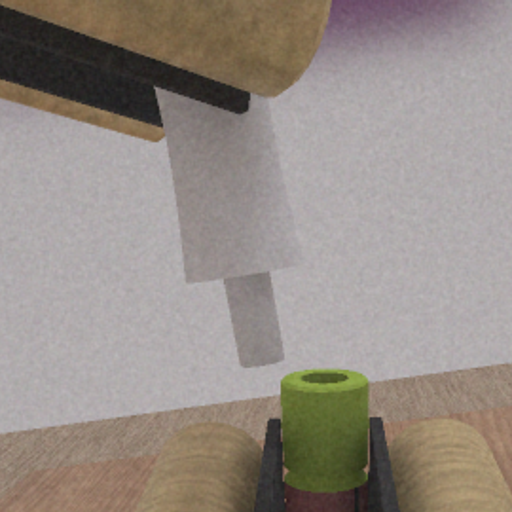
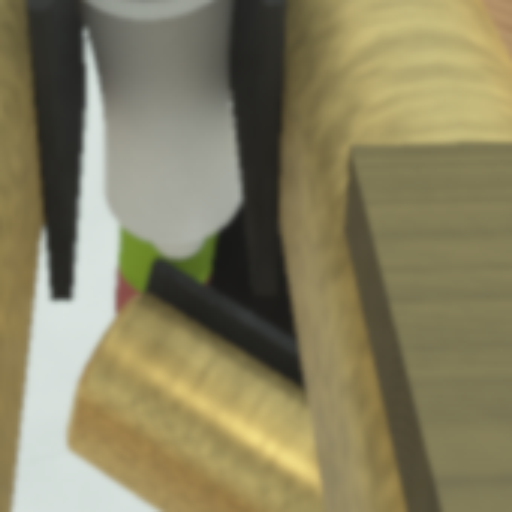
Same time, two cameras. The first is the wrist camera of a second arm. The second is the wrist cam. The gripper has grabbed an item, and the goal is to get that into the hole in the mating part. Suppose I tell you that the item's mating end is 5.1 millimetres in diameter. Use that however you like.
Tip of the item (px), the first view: (262, 362)
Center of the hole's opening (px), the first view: (324, 377)
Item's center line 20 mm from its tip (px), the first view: (226, 170)
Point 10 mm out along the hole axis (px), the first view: (322, 291)
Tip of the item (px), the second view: (178, 236)
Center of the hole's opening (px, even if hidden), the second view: (172, 187)
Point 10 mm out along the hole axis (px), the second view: (179, 125)
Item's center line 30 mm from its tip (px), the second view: (160, 43)
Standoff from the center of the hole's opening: 0.003 m
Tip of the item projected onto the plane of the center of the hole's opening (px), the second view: (176, 253)
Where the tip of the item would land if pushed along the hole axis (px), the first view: (264, 387)
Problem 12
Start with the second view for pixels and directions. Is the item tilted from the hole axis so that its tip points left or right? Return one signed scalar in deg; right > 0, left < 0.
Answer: 7
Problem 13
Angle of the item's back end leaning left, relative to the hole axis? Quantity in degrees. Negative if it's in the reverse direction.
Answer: 7
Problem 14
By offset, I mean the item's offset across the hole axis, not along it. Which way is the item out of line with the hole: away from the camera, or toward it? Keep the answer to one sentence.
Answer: It is out of line toward the camera.
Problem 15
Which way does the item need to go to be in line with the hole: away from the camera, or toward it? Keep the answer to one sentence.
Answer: It needs to go away from the camera.
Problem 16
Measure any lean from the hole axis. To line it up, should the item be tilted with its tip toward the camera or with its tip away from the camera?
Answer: Tilt it 6° with its tip toward the camera.
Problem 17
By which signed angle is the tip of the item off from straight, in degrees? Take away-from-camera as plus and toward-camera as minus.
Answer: +6°
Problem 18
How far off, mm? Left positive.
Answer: -1 mm
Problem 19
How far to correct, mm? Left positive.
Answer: 1 mm
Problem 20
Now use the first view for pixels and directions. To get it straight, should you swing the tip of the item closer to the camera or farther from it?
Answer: farther
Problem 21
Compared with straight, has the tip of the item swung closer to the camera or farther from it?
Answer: closer
